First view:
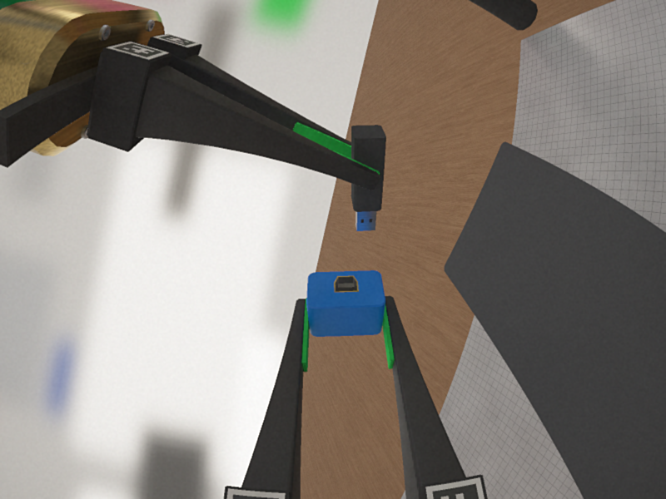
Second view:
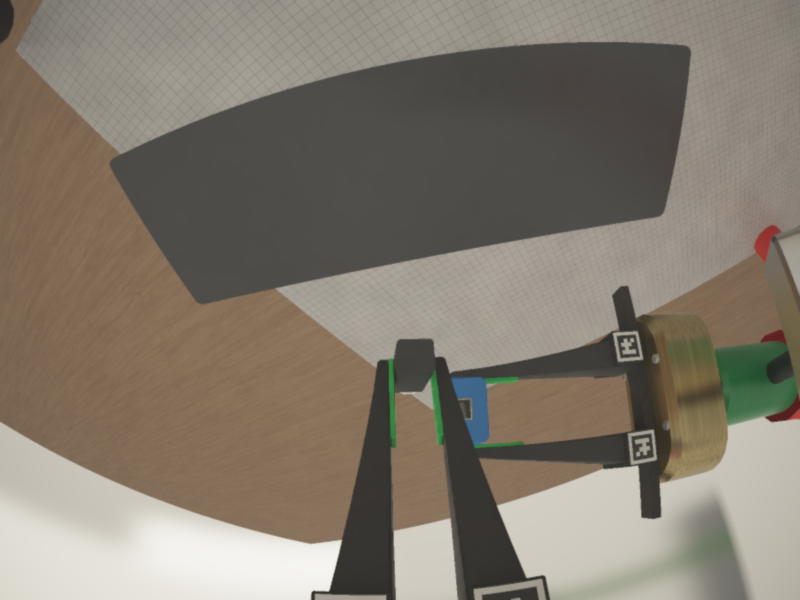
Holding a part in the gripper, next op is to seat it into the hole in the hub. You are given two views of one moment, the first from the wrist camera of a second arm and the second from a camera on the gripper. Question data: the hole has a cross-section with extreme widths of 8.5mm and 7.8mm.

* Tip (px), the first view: x=364, y=225
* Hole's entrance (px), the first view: x=346, y=283
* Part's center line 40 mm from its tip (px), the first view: x=368, y=141
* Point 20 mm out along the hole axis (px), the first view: x=346, y=244
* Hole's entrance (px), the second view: x=461, y=409
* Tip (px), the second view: x=405, y=385
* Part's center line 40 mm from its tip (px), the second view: x=414, y=359
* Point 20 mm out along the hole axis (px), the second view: x=469, y=401
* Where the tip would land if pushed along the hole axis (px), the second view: x=404, y=389
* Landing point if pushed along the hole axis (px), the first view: x=364, y=242
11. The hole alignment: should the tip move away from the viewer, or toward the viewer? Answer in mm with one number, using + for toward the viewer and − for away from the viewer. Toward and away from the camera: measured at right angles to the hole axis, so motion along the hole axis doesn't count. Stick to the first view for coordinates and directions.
25.8
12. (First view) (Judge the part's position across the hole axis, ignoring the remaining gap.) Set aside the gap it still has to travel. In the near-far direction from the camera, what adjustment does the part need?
Move it nearer the camera.
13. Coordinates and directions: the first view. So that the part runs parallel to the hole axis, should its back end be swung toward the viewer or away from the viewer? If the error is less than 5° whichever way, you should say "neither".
neither
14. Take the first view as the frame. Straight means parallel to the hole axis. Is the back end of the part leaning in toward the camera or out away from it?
toward
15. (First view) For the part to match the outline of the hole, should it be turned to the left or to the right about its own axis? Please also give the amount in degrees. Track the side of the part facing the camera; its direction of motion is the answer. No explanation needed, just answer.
Left, 2°
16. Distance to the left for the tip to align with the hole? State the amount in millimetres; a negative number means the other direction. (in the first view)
7.2
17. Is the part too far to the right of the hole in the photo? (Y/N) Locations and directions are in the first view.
Y
